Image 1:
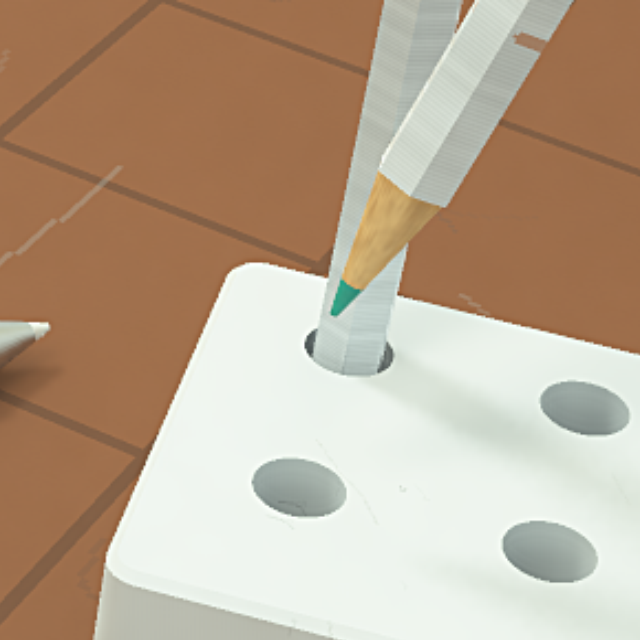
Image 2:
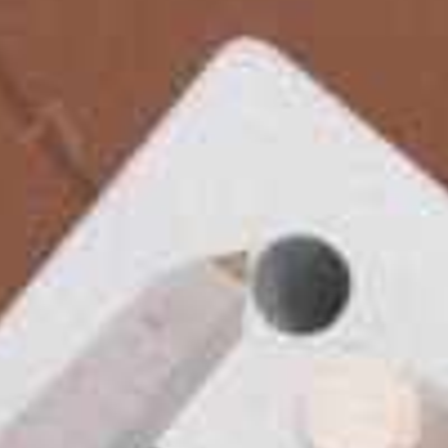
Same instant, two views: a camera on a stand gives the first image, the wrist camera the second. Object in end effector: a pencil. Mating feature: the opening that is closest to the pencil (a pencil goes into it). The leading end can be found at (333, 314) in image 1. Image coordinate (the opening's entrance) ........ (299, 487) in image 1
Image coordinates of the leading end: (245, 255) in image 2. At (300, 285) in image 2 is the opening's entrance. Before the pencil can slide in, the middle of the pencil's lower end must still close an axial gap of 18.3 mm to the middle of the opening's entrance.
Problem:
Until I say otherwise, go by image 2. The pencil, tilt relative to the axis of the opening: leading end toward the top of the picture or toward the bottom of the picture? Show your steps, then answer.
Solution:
Leading end at (245, 255)
30 mm back along its center line: (133, 379)
If it were straight, that would be at (135, 201)
The difference has a component of 175.2 px toward the bottom of the picture
At about 16.08 px/mm, that's 175.2 / 16.08 = 10.9 mm
Its rear end leans asin(10.9 / 30) = 21° that way, so its leading end points toward the top of the picture
So: up
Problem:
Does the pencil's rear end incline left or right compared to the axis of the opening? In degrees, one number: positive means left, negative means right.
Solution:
2
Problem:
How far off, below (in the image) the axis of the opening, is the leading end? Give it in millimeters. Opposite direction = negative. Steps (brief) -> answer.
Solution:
Leading end at (245, 255), opening at (300, 285)
Gap along the axis ≈ 18.3 mm
Pushed straight in, it lands at (296, 280)
Its miss has a component of 4.7 px toward the top of the picture
Scale that way ≈ 12.45 px/mm
Offset = 4.7 / 12.45 = 0.4 mm
So: -0.4
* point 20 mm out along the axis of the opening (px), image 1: (339, 294)
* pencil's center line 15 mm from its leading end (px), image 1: (426, 160)
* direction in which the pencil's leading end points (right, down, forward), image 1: [-0.43, 0.75, 0.50]
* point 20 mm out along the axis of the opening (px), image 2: (244, 257)
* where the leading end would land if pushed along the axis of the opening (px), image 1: (297, 490)
